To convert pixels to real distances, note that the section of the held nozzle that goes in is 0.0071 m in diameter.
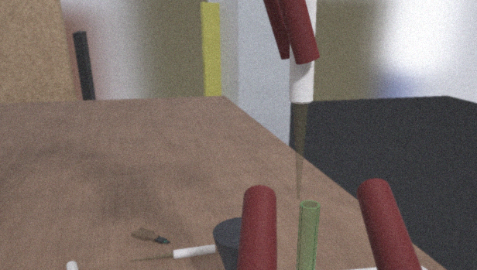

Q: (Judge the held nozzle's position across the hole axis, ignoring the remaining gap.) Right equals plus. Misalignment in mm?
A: -7 mm
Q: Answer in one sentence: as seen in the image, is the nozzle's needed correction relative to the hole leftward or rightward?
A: Its needed correction is rightward.
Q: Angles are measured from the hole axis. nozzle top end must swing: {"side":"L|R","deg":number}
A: {"side":"R","deg":1.6}
